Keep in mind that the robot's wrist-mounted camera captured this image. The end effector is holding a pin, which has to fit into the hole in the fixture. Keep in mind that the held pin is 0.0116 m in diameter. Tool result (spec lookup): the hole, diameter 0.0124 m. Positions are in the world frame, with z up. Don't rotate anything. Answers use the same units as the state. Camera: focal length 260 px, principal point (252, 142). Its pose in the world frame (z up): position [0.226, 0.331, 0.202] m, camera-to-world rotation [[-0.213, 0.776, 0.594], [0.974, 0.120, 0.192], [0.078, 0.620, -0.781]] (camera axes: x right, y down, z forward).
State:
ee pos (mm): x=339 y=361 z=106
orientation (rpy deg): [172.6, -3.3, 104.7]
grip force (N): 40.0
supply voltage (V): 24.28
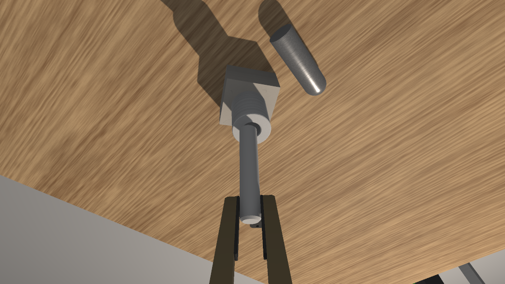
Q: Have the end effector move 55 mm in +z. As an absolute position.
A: x=339 y=361 z=161
